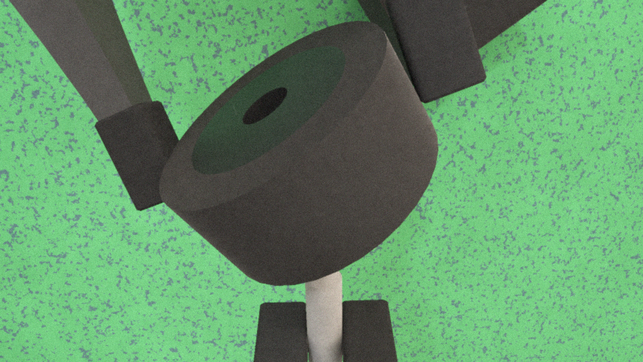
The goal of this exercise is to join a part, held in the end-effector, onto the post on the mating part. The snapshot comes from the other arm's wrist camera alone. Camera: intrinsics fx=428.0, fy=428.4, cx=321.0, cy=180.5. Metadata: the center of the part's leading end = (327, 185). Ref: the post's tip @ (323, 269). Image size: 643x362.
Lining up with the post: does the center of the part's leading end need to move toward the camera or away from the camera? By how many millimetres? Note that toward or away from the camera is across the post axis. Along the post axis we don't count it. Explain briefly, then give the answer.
Leading end at (327, 185), post at (323, 269)
Gap along the axis ≈ 17.1 mm
Pushed straight on, it lands at (328, 263)
Its miss has a component of 5.9 px away from the camera
Scale that way ≈ 2.93 px/mm
Offset = 5.9 / 2.93 = 2.0 mm
Answer: toward, 2.0 mm
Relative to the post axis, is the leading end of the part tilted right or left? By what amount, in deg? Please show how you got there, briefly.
Leading end at (327, 185)
10 mm back along its center line: (296, 146)
If it were straight, that would be at (326, 132)
The difference has a component of 29.4 px left
At about 5.79 px/mm, that's 29.4 / 5.79 = 5.1 mm
Its back end leans asin(5.1 / 10) = 31° that way, so its leading end points right
Answer: right, 31°
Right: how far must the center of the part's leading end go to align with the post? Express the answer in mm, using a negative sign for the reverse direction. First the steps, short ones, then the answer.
Leading end at (327, 185), post at (323, 269)
Gap along the axis ≈ 17.1 mm
Pushed straight on, it lands at (328, 263)
Its miss has a component of 5.6 px right
Scale that way ≈ 5.08 px/mm
Offset = 5.6 / 5.08 = 1.1 mm
Answer: -1.1
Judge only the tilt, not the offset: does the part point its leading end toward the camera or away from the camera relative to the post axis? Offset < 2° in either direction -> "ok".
away
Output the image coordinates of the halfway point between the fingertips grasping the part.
(299, 148)
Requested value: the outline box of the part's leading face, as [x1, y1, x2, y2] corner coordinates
[233, 106, 439, 288]
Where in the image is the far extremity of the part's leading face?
(314, 130)
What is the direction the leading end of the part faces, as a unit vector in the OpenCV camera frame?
[0.52, 0.66, 0.53]
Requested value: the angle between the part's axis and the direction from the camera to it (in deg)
57°
